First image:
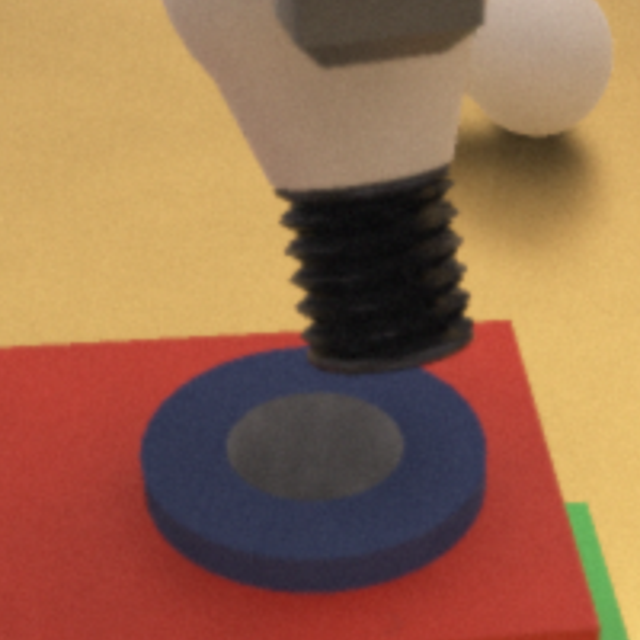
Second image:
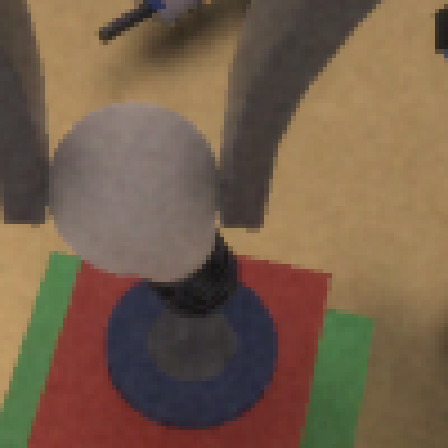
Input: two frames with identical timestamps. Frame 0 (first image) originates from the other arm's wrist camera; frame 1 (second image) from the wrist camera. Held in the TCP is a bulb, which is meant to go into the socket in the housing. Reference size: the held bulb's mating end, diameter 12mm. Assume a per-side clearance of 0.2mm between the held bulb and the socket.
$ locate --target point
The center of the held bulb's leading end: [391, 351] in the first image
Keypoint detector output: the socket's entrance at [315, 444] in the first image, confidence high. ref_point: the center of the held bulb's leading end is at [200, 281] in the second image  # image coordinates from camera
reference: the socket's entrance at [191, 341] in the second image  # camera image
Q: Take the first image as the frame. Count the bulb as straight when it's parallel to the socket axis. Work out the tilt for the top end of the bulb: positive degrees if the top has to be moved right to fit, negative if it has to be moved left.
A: +8°
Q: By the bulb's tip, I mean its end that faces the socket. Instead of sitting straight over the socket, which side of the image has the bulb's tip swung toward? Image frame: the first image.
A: Right
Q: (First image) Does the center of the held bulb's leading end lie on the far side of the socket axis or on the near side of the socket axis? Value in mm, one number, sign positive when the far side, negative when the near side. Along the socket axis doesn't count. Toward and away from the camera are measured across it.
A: 0.8
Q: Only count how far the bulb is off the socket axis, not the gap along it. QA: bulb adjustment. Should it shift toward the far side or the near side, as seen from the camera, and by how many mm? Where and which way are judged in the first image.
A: Near side, 0.8 mm
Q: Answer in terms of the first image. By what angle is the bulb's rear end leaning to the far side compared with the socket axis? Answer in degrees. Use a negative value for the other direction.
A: 20
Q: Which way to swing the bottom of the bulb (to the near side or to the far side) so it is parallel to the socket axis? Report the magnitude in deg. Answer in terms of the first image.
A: Far side, 20°
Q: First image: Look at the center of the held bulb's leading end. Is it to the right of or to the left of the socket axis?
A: Right
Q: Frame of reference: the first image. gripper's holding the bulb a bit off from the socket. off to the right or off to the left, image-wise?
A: to the right
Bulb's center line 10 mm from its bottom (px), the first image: [366, 201]
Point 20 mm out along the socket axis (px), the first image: [300, 185]
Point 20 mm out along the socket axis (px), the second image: [200, 268]
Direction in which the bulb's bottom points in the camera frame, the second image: [0.37, 0.45, 0.81]
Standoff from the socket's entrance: 7.2 mm
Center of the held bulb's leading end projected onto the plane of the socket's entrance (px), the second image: [197, 306]
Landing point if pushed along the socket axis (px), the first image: [393, 436]
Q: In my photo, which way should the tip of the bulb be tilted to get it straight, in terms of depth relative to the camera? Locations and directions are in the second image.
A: Toward the camera
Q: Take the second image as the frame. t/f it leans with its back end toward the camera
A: true
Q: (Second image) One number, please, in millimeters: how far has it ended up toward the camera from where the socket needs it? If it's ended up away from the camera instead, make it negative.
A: -5.6 mm
